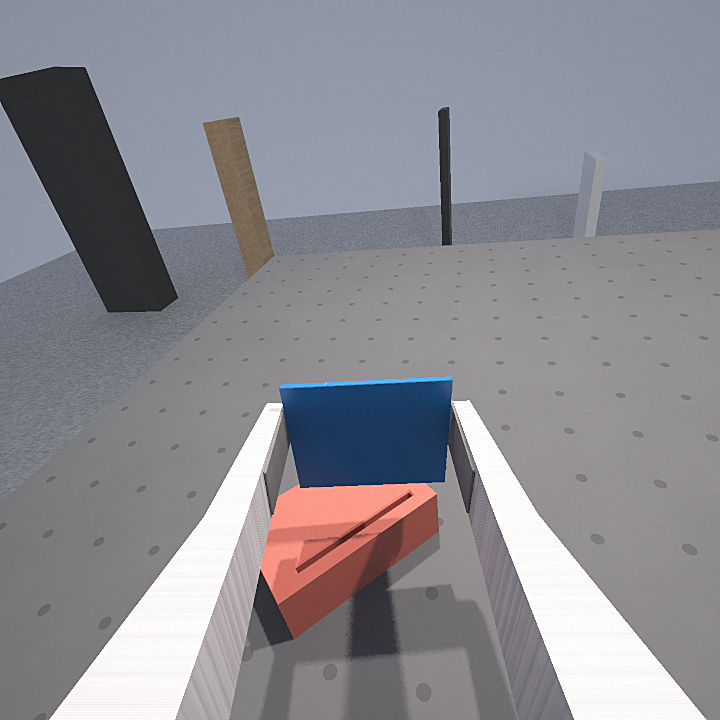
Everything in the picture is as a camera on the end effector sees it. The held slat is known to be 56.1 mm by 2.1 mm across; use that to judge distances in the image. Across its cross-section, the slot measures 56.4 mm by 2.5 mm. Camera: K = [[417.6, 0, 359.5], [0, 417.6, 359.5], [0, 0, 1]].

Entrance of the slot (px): (357, 528)
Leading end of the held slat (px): (372, 483)
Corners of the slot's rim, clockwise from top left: (294, 567), (408, 491), (412, 494), (297, 572)
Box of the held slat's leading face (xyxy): [301, 478, 443, 488]
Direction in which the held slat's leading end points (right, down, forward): [0.06, 0.83, 0.56]
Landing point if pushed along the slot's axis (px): (378, 518)
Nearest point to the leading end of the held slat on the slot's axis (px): (349, 494)

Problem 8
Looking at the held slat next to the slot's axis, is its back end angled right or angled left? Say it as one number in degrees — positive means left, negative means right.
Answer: -4

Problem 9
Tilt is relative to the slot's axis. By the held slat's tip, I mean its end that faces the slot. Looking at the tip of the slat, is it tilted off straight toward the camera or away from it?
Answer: Away

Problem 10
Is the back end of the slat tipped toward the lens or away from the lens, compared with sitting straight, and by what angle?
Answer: Toward the lens, 2°

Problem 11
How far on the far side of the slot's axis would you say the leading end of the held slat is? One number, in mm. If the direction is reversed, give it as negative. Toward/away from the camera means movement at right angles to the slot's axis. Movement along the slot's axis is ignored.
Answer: 2.8

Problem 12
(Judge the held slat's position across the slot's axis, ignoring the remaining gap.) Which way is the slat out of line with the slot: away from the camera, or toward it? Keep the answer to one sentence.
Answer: It is out of line away from the camera.

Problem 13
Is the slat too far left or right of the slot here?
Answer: right

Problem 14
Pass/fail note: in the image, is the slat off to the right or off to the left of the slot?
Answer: Off to the right

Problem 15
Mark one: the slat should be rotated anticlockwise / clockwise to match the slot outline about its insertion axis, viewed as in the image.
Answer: anticlockwise
